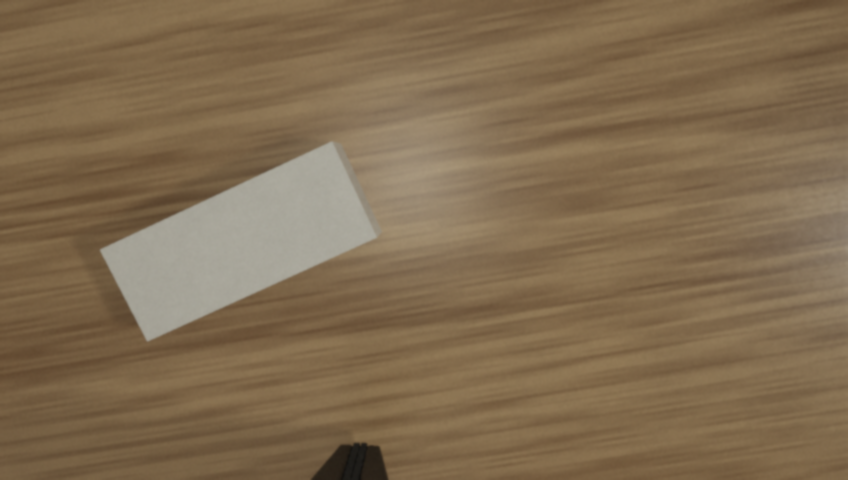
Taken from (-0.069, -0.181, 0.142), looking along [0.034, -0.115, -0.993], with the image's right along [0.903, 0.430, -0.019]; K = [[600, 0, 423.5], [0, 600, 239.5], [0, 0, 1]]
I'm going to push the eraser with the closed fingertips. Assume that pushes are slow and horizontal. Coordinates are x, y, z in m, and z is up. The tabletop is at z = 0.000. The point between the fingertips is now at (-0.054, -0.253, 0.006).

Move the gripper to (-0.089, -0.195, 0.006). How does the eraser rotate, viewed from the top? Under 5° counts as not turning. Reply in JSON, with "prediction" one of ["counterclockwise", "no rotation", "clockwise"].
{"prediction": "counterclockwise"}
